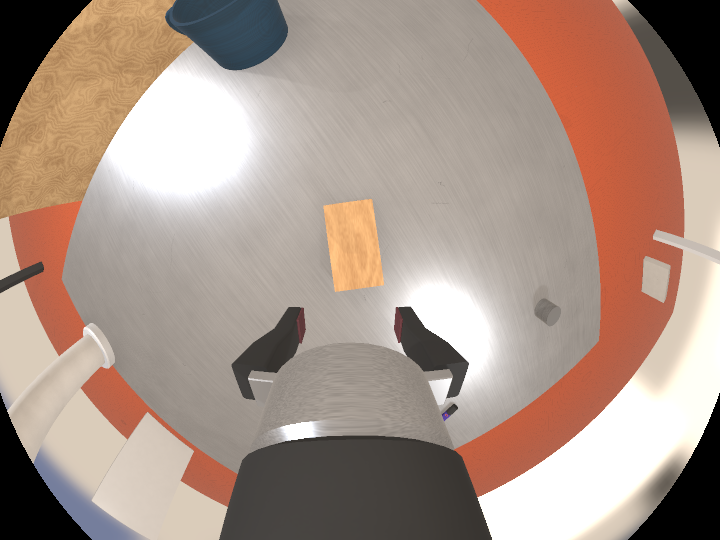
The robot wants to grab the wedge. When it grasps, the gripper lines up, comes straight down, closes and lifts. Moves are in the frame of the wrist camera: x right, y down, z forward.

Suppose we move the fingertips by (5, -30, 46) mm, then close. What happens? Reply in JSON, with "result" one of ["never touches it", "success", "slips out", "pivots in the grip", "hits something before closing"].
{"result": "success"}

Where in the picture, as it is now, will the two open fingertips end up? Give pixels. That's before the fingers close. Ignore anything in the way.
(321, 272) and (392, 272)

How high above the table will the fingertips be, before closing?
14 mm
